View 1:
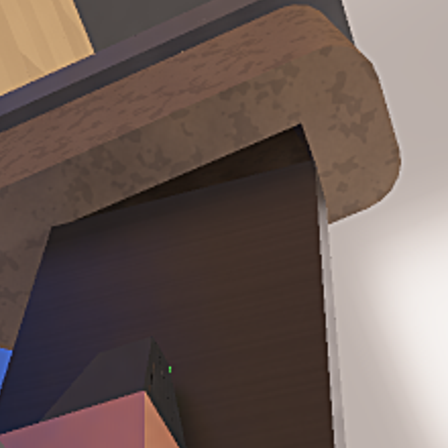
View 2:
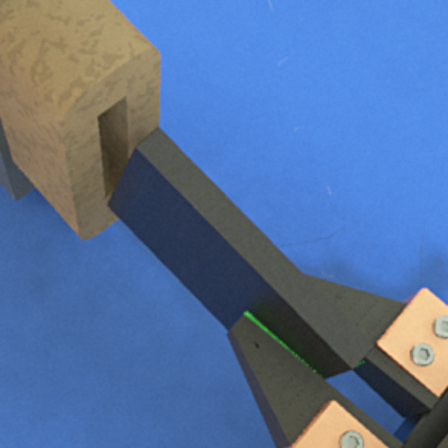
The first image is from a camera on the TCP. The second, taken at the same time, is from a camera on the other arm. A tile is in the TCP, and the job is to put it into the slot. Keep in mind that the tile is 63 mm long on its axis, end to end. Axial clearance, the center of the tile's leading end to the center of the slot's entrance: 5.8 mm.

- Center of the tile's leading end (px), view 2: (130, 168)
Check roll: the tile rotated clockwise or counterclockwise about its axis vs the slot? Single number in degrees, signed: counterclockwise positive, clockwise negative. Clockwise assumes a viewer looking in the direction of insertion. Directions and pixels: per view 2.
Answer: -4
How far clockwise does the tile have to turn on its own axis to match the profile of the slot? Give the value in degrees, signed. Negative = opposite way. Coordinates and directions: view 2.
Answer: -4
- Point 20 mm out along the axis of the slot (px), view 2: (172, 212)
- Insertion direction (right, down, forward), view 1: [-0.11, -0.54, 0.83]
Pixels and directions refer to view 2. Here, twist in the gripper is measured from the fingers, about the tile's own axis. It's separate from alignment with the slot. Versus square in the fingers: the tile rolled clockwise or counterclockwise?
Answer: Clockwise
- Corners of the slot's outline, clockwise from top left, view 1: (49, 230), (301, 122), (317, 169), (72, 273)
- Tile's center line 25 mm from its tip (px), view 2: (207, 248)
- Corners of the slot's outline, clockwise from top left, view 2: (97, 116), (126, 95), (130, 179), (105, 197)
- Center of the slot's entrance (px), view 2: (115, 150)
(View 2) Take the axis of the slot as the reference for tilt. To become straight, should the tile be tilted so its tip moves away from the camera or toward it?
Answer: It should be tilted so its tip moves away from the camera.
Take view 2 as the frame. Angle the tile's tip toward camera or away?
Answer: away
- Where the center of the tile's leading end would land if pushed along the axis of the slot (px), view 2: (114, 151)
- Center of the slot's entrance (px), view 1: (183, 200)
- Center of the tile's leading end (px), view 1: (186, 213)
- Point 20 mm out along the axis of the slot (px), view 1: (196, 256)
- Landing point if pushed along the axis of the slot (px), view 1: (182, 198)
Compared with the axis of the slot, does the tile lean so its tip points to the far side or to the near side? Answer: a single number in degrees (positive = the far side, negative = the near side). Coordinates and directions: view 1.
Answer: -7
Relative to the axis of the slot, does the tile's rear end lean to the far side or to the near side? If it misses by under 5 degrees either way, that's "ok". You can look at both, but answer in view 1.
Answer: Far side
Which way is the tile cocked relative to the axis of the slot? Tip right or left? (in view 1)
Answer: Right
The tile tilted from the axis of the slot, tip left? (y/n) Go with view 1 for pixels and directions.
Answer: No
